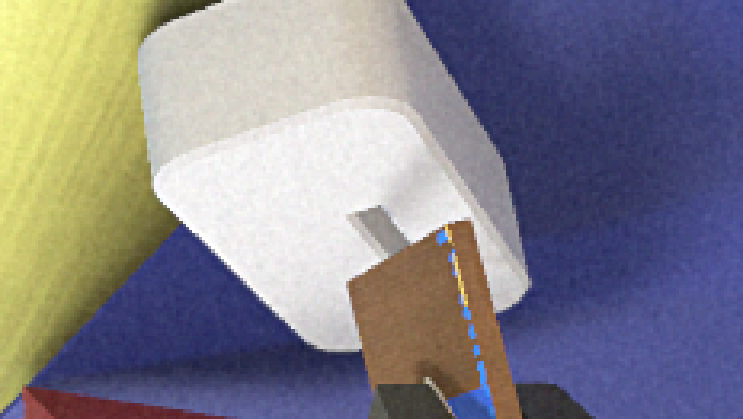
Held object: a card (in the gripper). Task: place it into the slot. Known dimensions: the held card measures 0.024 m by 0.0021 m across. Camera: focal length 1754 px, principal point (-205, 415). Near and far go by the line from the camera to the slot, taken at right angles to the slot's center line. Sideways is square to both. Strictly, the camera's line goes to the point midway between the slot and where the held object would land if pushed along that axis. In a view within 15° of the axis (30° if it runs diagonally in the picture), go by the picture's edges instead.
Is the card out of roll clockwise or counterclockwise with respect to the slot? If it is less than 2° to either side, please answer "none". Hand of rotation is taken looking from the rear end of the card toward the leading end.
Clockwise
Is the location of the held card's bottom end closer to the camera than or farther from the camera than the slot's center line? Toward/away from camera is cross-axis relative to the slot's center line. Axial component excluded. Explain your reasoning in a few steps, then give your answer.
Leading end at (403, 252), slot at (405, 261)
Gap along the axis ≈ 5.7 mm
Pushed straight in, it lands at (393, 197)
Its miss has a component of 65.6 px closer to the camera
Scale that way ≈ 4.76 px/mm
Offset = 65.6 / 4.76 = 13.8 mm
Answer: Closer
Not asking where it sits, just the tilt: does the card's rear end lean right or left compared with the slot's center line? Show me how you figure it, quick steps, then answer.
Leading end at (403, 252)
10 mm back along its center line: (430, 360)
If it were straight, that would be at (422, 353)
The difference has a component of 6.6 px right
At about 12.04 px/mm, that's 6.6 / 12.04 = 0.5 mm
Its rear end leans asin(0.5 / 10) = 3° that way, so its leading end points left
Answer: Right
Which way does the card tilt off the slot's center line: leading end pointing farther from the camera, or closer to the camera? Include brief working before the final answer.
If it were straight, the card would be seen about 64° from end-on
It's seen about 82° from end-on
Its rear end leans 82 - 64 = 18° farther from the camera, so its leading end points closer to the camera
Answer: Closer
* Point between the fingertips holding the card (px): (450, 407)
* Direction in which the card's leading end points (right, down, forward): [-0.20, -0.97, 0.12]
